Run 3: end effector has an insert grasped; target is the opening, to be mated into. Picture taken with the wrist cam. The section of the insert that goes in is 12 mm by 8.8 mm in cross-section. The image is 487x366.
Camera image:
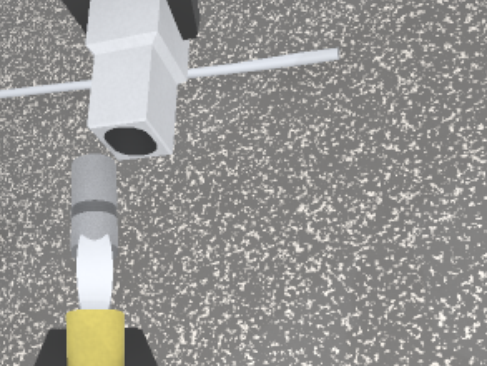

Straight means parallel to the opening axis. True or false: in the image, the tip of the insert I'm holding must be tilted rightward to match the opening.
True
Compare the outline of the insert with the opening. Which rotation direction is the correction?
Counterclockwise
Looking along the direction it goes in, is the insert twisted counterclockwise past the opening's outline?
No.
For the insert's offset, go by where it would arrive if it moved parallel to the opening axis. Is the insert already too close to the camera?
No
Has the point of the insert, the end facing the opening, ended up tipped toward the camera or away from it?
Away from it
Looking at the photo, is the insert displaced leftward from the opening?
Yes
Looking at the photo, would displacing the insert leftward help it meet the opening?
No
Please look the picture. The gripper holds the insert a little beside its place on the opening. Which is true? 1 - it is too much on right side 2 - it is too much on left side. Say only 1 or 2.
2
